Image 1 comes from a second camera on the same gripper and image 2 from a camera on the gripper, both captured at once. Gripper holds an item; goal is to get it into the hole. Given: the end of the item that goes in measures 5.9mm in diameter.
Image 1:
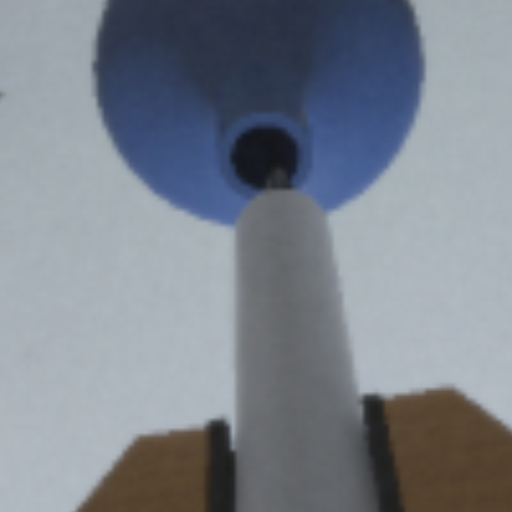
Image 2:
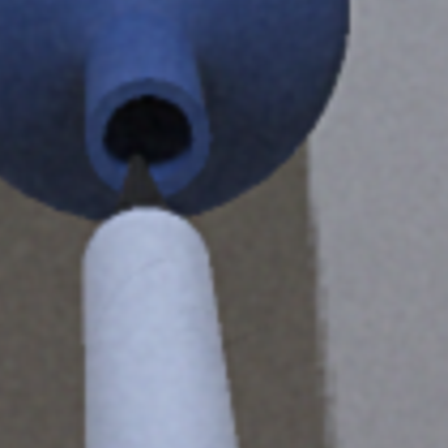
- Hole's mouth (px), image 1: [265, 157]
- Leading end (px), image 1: [276, 173]
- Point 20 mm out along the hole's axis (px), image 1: [269, 219]
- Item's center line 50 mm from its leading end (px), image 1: [293, 355]
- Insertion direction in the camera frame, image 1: [0.02, -0.16, 0.99]
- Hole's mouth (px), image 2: [148, 138]
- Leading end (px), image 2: [137, 162]
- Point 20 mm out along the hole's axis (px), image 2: [158, 227]
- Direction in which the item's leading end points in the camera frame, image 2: [0.01, -0.25, 0.97]
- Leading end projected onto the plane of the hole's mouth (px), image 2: [135, 138]
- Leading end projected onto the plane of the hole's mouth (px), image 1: [275, 156]
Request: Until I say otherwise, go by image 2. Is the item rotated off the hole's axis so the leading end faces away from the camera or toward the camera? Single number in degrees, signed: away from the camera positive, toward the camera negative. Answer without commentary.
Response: -2
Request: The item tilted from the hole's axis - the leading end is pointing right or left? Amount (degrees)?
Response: 0 degrees
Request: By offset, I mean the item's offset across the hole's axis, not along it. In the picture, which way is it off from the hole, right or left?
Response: left
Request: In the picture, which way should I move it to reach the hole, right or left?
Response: right
